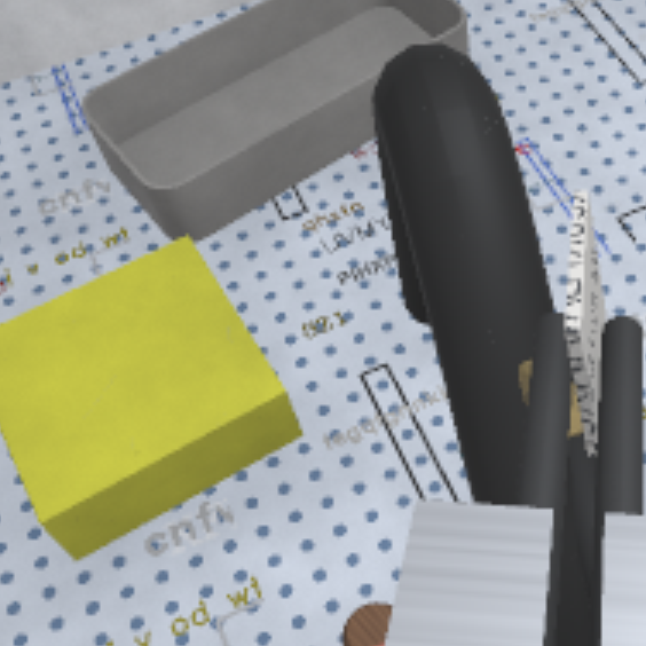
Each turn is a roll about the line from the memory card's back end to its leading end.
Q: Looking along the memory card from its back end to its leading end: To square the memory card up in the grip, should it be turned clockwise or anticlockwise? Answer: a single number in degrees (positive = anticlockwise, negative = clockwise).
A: -9
